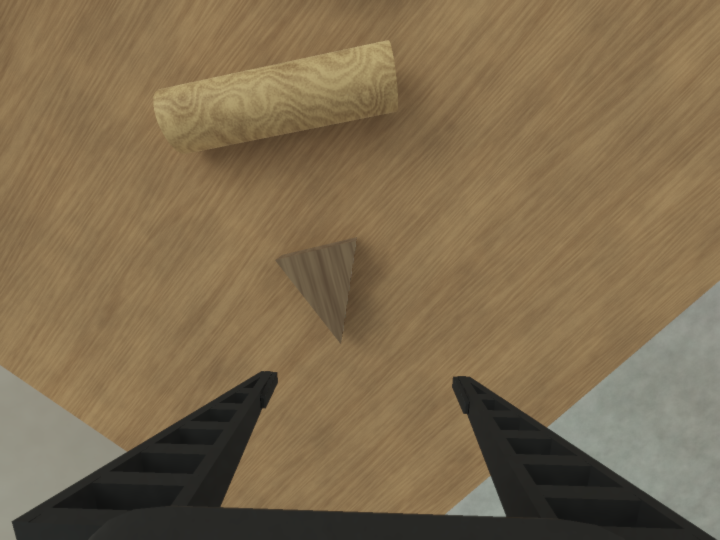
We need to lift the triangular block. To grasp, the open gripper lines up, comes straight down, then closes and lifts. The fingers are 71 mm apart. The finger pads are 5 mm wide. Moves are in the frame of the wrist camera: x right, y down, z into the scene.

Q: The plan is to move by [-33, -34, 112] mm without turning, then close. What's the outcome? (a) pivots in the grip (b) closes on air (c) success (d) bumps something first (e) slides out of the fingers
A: c
